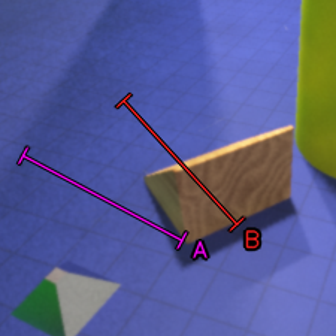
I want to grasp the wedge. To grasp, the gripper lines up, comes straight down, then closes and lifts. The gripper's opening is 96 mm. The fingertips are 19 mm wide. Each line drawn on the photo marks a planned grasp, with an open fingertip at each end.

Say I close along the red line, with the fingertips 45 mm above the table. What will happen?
The fingers miss it, and close on air.
